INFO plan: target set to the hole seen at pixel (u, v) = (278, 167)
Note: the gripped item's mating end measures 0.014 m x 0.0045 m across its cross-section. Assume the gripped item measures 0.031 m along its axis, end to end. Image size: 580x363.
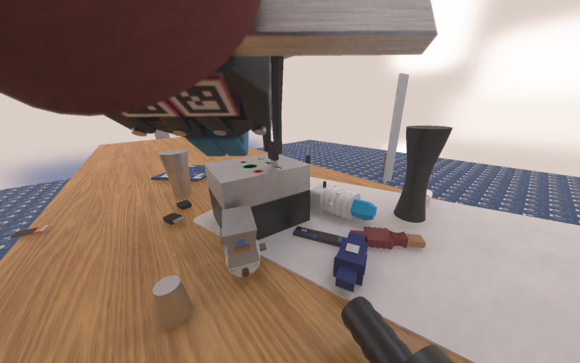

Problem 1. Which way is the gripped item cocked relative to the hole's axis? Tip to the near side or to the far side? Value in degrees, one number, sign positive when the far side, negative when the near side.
1.4

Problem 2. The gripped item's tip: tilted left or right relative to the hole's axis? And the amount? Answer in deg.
right, 1.8°

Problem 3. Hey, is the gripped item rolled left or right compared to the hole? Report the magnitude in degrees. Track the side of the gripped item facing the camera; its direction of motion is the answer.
Unclear from this view: probably between 17.0° left and 27.0° right. I'd look again from closer, or from another side.

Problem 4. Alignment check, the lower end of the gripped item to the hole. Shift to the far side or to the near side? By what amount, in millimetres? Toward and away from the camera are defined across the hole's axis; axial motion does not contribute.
Hard to tell from this view: probably between 13.0 mm to the near side and 6.0 mm to the far side. I'd look again from closer, or from another side.
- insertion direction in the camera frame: [0.03, 0.94, 0.35]
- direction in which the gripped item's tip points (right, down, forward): [0.06, 0.92, 0.38]
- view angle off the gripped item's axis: 72.9°
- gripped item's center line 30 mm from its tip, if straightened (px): (272, 143)
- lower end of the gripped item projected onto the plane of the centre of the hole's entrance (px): (274, 165)
